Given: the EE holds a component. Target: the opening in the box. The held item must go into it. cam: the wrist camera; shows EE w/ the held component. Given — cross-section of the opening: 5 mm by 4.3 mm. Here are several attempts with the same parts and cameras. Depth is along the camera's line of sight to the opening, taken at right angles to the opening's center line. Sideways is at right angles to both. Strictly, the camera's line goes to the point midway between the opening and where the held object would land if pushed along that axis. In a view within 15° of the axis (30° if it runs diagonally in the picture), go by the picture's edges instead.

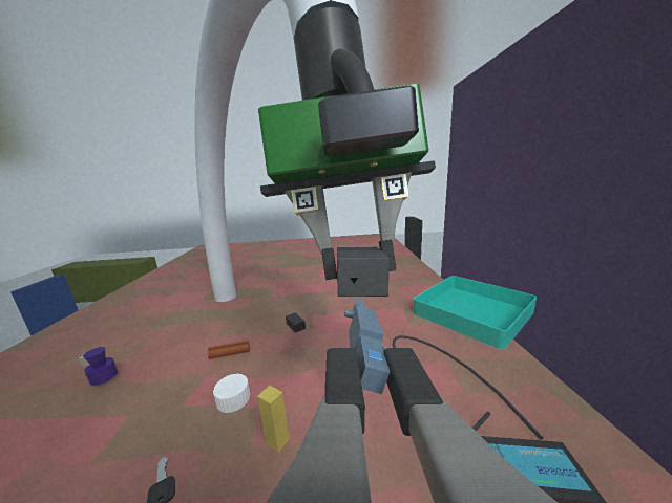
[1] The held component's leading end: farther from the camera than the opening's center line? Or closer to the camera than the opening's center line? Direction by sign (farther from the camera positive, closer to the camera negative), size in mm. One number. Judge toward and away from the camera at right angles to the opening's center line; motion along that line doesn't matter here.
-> 2.5
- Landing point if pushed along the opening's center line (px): [353, 284]

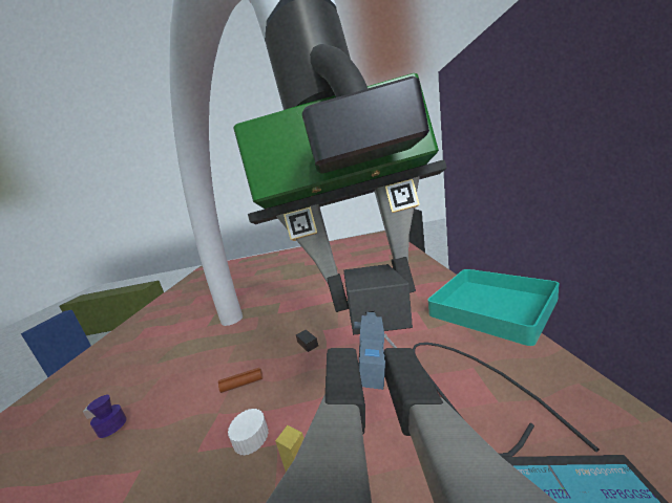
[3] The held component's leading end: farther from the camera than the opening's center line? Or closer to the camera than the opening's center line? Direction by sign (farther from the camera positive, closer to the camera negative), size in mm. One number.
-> -1.4
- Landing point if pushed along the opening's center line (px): [369, 311]

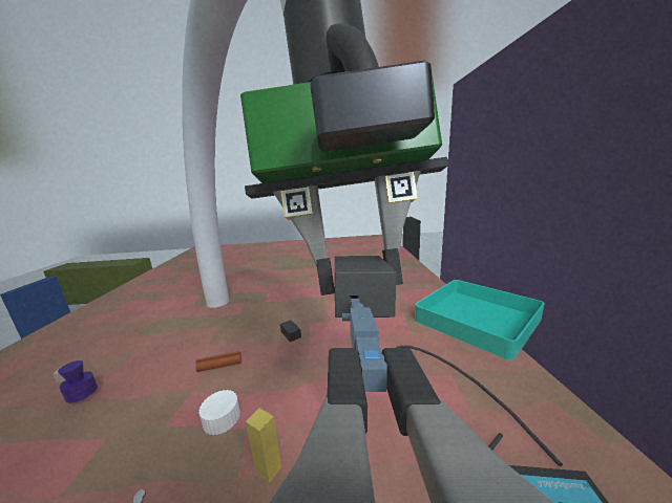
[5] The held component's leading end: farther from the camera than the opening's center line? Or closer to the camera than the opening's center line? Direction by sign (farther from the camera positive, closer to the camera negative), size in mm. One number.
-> 0.0
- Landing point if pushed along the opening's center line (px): [354, 298]

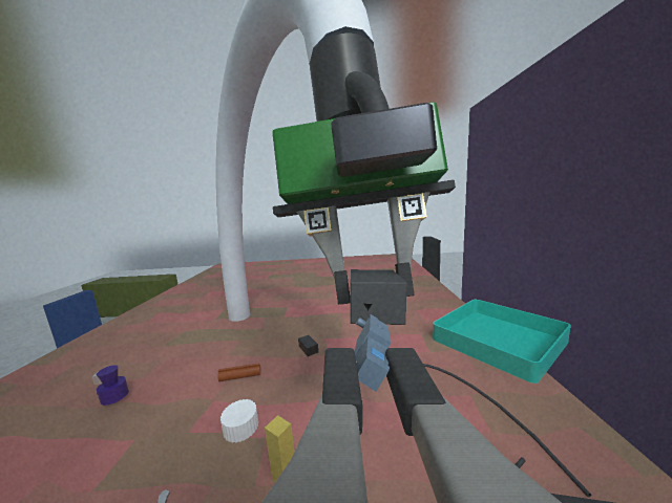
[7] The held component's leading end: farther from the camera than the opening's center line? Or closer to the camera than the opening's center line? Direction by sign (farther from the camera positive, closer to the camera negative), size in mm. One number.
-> 1.2
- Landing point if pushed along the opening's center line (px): [370, 307]

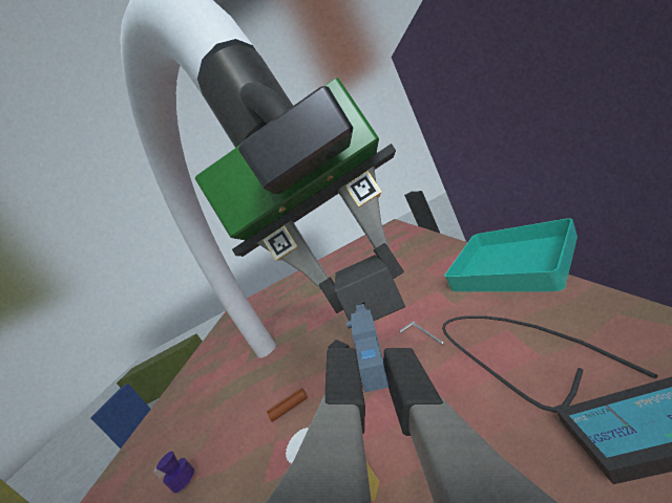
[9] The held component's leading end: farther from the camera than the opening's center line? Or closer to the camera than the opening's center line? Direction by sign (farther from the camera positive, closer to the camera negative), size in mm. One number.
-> -3.4
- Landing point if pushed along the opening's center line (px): [358, 300]

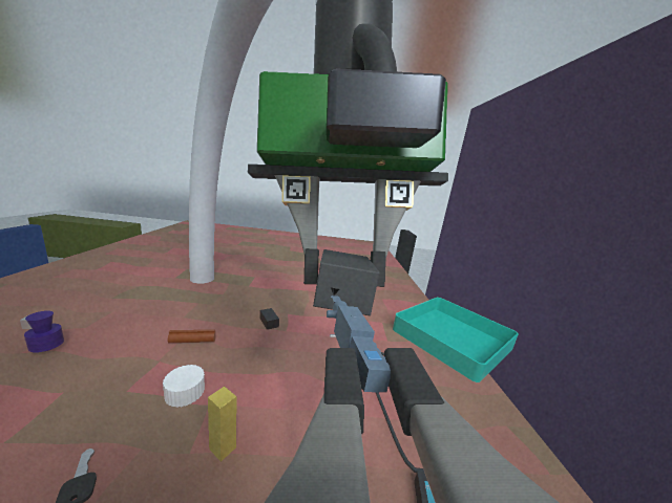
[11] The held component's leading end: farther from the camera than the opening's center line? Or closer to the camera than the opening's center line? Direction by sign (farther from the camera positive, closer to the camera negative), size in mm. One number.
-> 1.1
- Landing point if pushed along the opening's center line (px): [334, 293]

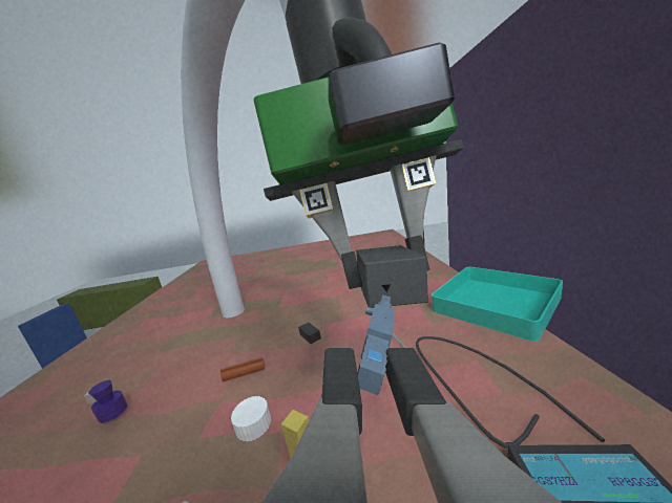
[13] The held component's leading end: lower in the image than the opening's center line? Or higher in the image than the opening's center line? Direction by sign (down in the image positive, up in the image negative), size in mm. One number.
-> 3.3
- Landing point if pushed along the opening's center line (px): [383, 293]

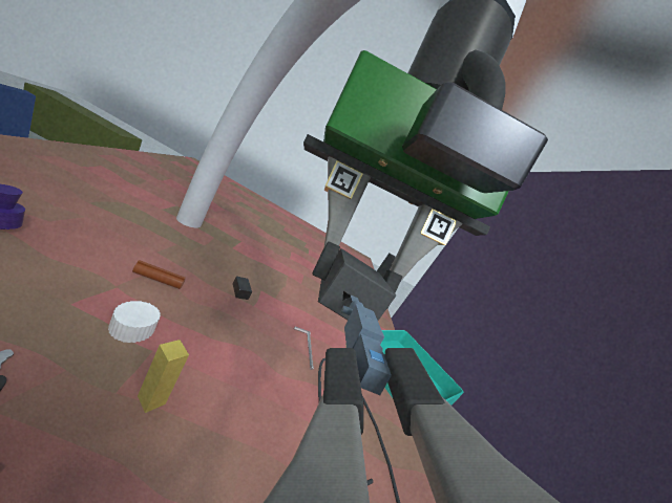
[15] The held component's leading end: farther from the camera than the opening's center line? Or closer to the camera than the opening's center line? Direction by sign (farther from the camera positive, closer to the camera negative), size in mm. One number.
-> 2.0
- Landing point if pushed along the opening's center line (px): [353, 298]
